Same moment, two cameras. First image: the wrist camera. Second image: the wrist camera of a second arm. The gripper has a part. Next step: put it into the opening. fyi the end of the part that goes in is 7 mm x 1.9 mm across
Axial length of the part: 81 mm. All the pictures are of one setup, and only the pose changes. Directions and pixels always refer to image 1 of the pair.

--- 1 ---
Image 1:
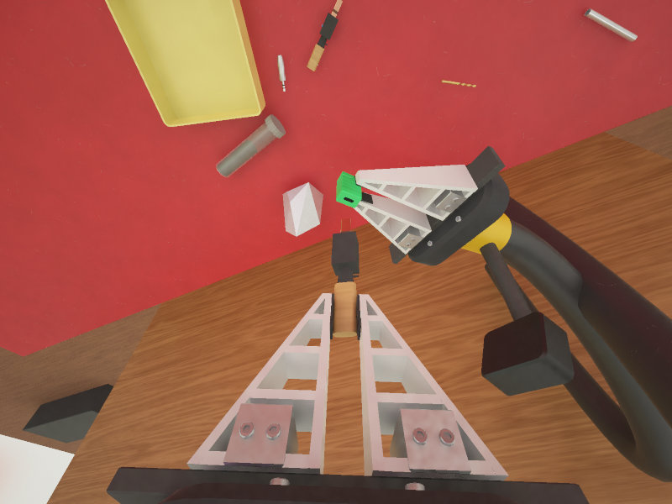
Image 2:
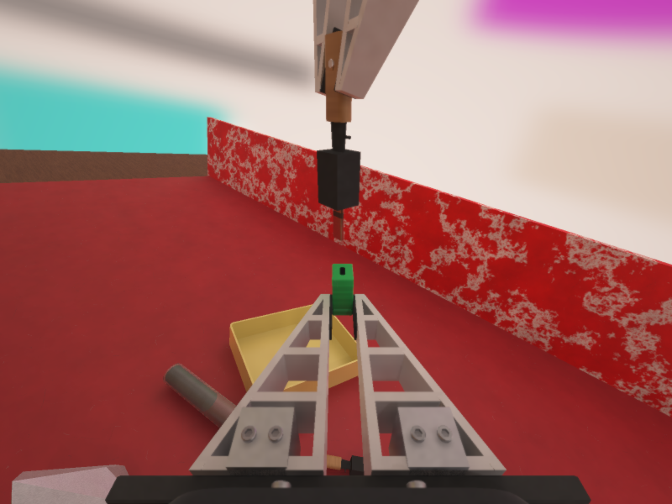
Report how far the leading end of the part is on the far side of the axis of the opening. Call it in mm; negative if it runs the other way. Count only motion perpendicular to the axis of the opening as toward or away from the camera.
+1.7

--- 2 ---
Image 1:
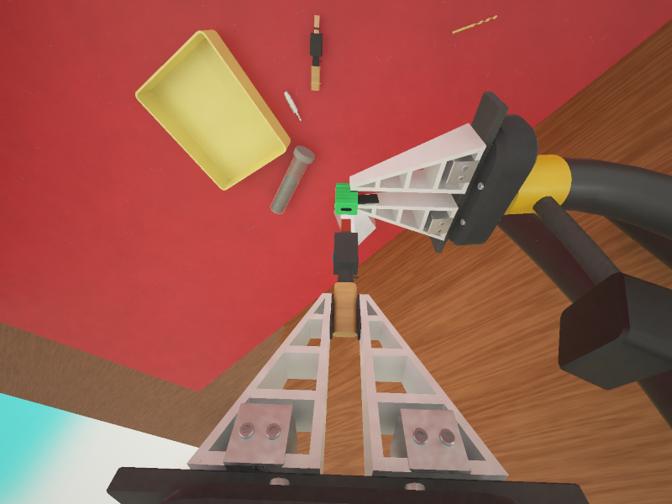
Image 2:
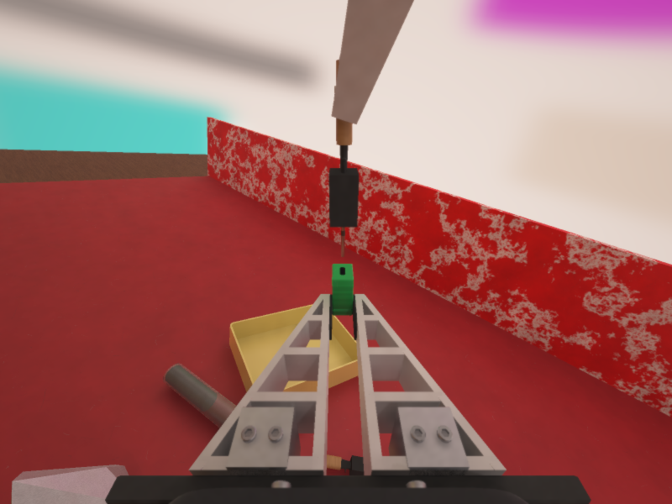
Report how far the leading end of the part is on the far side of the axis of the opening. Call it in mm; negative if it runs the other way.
0.0

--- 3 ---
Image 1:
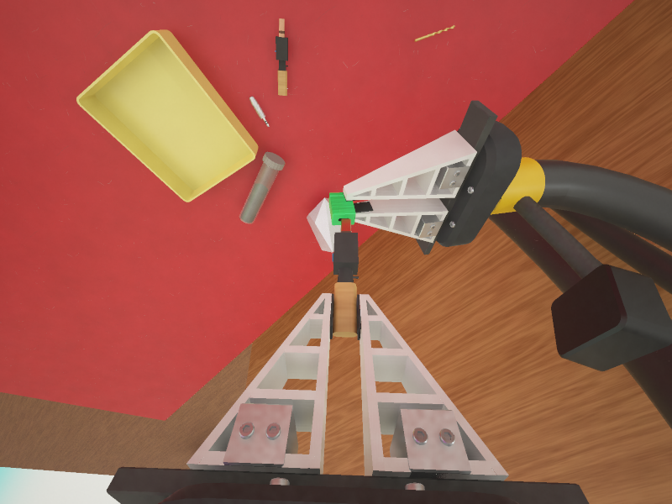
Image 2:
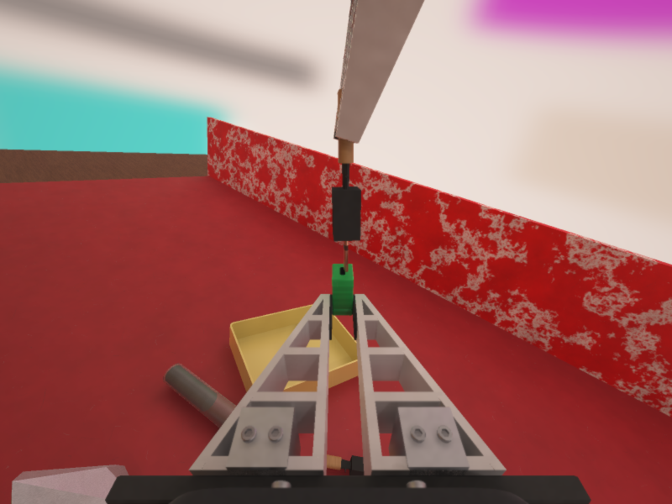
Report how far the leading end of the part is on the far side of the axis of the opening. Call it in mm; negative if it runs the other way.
-1.4
